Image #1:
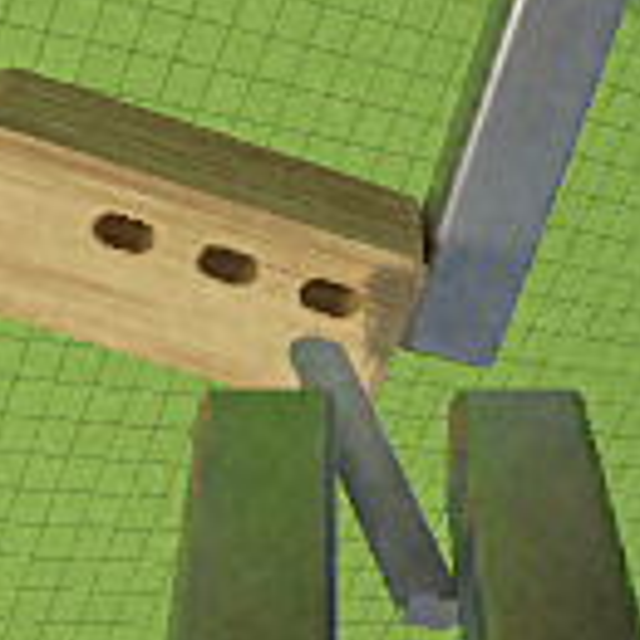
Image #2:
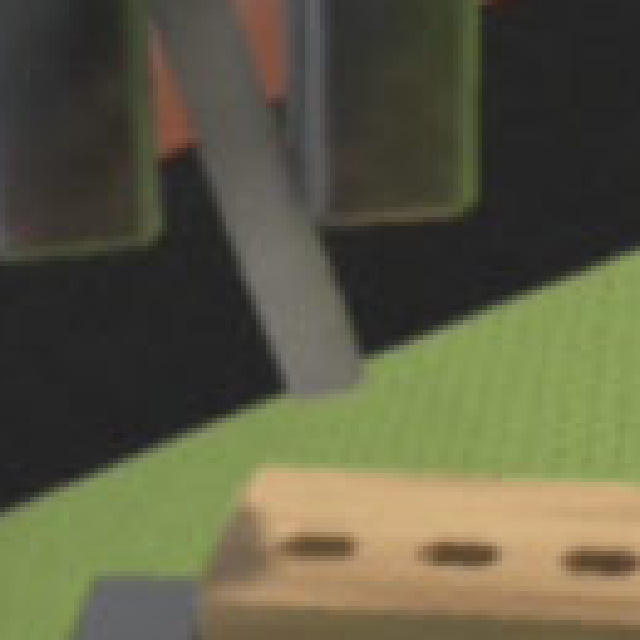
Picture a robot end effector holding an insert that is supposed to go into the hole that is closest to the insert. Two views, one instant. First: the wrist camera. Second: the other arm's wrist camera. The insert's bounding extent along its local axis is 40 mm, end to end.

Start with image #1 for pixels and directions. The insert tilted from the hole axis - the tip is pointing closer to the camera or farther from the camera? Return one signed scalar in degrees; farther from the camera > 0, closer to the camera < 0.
-7

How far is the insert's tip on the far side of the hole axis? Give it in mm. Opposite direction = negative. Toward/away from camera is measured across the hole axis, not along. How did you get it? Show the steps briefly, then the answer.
Image #1: tip at [316, 352], hole at [330, 300]
Image #2: tip at [329, 387], hole at [316, 543]
Let g be the gap along the axis, d the offset away from image #1's camera, and s the offset to the right in image #1
s ≈ -1.3 mm
In image #1 it looks 5.7 mm out along the axis: 0.49 g + 0.87 d + 0.01 s = 5.7
In image #2 it looks 13.1 mm out along the axis: 0.87 g + 0.49 d - 0.06 s = 13.1
Solving: g = 16.5 mm, d = -2.7 mm
=> -2.7

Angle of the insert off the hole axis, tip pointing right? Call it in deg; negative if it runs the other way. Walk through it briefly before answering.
Tip at [316, 352]
30 mm back along its center line: [399, 538]
If it were straight, that would be at [308, 516]
The difference has a component of 92.9 px right
At about 10.62 px/mm, that's 92.9 / 10.62 = 8.7 mm
Its tail end leans asin(8.7 / 30) = 17° that way, so its tip points left
=> -17

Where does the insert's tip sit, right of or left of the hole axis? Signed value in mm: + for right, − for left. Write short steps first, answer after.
Tip at [316, 352], hole at [330, 300]
Gap along the axis ≈ 16.5 mm
Pushed straight in, it lands at [320, 280]
Its miss has a component of 11.3 px left
Scale that way ≈ 8.49 px/mm
Offset = 11.3 / 8.49 = 1.3 mm
=> -1.3

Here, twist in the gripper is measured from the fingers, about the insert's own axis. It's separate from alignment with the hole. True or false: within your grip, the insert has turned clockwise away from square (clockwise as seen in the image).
True

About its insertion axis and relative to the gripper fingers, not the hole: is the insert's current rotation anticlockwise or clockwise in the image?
clockwise
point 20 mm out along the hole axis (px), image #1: [327, 390]
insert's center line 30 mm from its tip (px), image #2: [207, 53]
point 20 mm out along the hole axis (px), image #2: [308, 338]
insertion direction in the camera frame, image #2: [-0.01, 0.87, 0.49]
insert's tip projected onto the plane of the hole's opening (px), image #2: [334, 556]
